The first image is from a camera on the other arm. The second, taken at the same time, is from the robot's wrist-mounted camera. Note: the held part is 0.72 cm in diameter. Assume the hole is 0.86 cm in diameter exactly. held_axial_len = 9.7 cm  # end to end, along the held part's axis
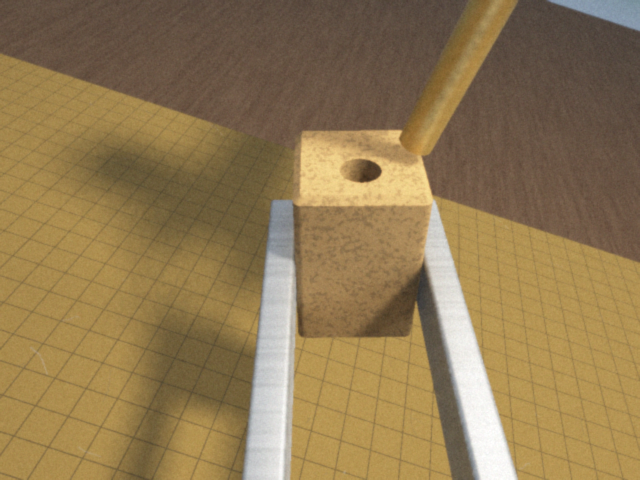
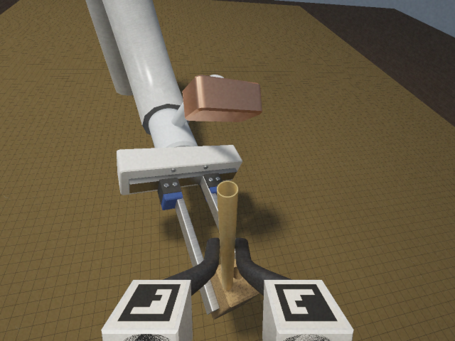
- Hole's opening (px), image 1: [360, 170]
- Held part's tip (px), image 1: [415, 143]
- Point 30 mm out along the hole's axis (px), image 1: [369, 19]
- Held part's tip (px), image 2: [227, 284]
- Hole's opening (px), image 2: [237, 273]
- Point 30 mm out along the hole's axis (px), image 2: [254, 256]
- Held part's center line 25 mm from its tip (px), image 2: [227, 269]
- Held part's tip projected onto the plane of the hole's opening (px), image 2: [225, 285]
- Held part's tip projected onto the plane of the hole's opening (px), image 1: [413, 157]

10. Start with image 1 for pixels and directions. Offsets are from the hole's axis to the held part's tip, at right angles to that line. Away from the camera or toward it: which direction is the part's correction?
Toward the camera.

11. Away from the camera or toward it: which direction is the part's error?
Away from the camera.

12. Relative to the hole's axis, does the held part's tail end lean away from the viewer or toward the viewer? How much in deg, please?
Toward, 5°

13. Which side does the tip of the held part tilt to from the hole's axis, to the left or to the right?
Left

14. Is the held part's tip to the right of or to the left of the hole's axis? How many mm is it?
Right, 10 mm

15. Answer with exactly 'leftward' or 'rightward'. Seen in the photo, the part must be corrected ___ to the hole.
leftward

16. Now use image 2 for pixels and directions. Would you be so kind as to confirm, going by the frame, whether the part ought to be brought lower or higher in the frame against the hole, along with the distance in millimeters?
Higher, 9 mm

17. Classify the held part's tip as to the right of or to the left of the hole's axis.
Left

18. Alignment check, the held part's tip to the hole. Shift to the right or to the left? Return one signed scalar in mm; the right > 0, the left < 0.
8
